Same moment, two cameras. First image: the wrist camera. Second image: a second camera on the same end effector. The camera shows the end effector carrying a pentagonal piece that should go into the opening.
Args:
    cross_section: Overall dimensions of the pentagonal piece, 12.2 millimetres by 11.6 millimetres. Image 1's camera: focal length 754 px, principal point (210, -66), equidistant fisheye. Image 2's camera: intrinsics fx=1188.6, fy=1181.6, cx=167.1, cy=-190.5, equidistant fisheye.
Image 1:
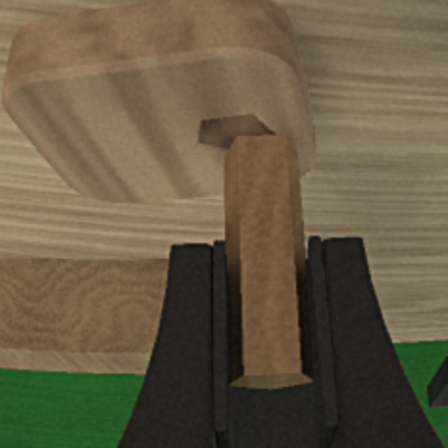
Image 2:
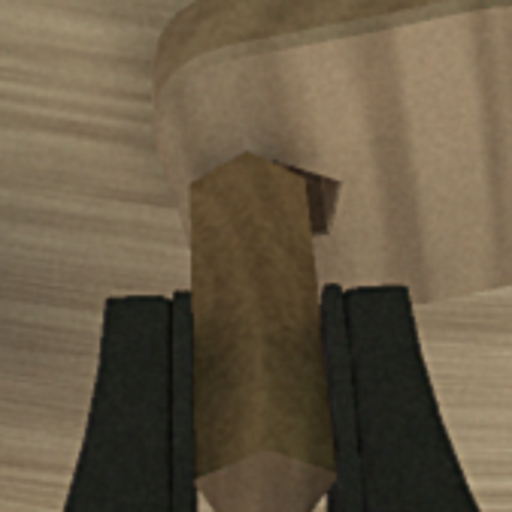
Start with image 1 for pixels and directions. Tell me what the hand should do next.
Turn the pentagonal piece 11° counterclockwise, as seen from its back end. Move the pentagonal piece 4 mm left and 3 mm to the near side. Then push it straight in.
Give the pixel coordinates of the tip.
(261, 151)
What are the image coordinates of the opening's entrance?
(233, 134)
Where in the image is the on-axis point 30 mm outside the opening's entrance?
(238, 315)
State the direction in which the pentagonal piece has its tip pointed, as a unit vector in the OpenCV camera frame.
[-0.01, -0.70, 0.71]
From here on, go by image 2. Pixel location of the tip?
(247, 194)
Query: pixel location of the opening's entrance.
(285, 206)
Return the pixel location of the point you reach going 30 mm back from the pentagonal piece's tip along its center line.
(261, 417)
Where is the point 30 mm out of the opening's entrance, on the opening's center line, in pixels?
(307, 424)
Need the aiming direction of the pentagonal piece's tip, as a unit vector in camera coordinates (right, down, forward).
[0.01, -0.42, 0.91]
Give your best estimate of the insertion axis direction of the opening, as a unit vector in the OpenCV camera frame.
[0.01, -0.42, 0.91]
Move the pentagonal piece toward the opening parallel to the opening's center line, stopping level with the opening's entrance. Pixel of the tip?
(246, 186)
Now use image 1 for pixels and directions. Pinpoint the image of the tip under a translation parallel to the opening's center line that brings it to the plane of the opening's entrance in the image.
(260, 143)
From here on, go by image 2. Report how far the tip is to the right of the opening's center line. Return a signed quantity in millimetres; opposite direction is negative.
-4
